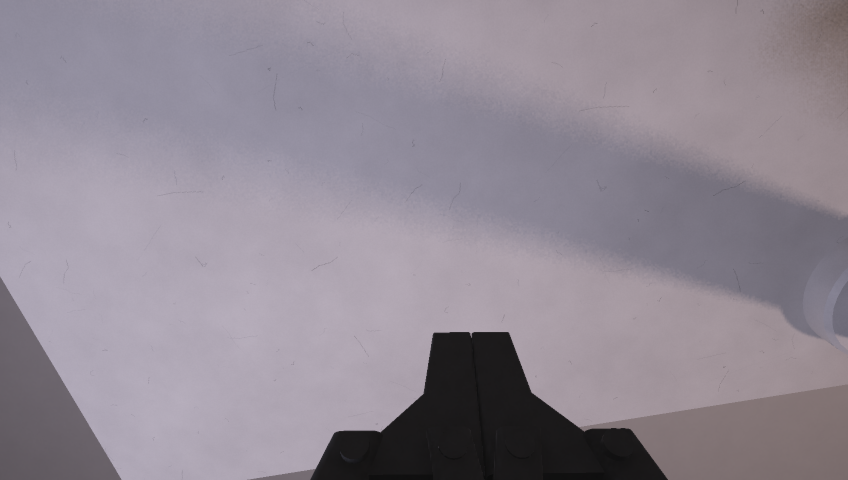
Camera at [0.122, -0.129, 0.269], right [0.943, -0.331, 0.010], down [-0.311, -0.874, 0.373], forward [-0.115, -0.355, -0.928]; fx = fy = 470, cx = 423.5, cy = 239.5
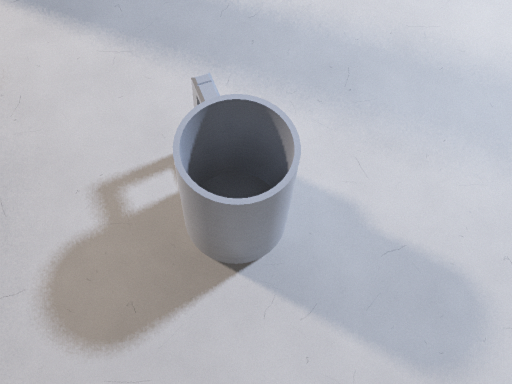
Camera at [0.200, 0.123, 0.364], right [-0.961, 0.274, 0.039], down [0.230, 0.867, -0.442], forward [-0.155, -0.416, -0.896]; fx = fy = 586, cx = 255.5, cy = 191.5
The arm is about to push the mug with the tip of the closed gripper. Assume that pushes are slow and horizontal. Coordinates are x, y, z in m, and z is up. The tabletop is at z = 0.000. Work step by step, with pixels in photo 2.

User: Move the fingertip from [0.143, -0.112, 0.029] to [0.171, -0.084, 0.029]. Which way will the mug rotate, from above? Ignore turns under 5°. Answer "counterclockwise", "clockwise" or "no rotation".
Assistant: Center of mass: [232, 180]
Path: [223, 92] to [193, 134]
Looking along the push, its line passes 0.042 m right of the center of mass.
Pushing on the right turns it counterclockwise.
Answer: counterclockwise
